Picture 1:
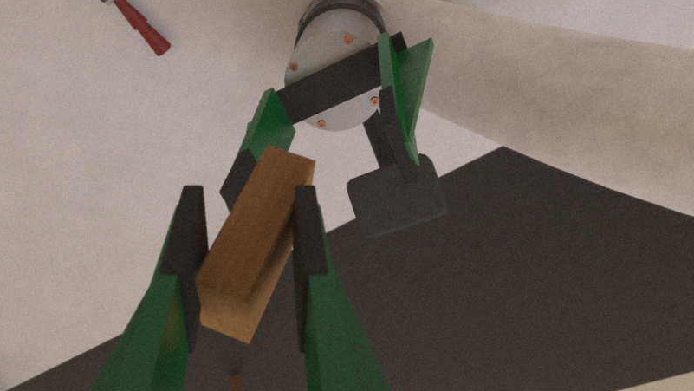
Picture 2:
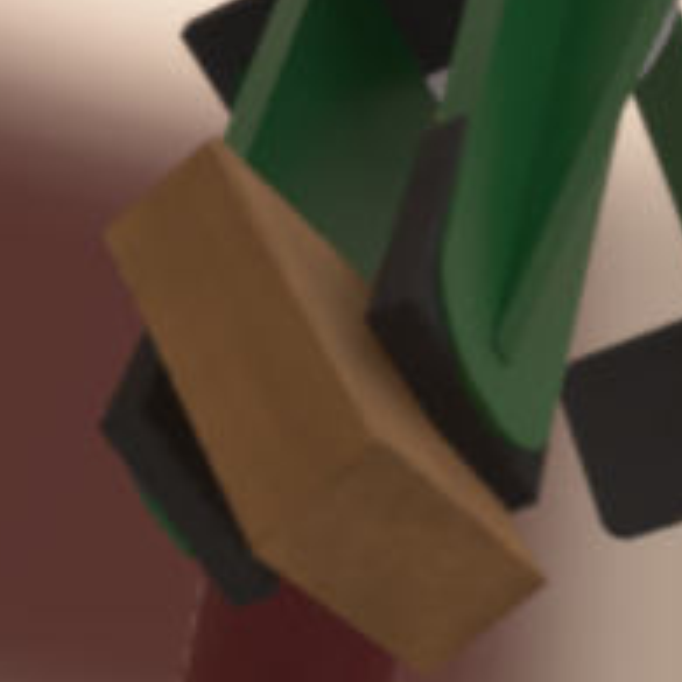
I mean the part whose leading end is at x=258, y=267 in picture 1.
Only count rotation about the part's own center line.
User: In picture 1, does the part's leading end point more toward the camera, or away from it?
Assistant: Away
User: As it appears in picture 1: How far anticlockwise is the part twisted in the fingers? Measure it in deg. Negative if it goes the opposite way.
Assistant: -22
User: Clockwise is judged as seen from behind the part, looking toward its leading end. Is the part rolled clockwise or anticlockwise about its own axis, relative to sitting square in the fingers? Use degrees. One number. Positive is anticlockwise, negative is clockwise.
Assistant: -22
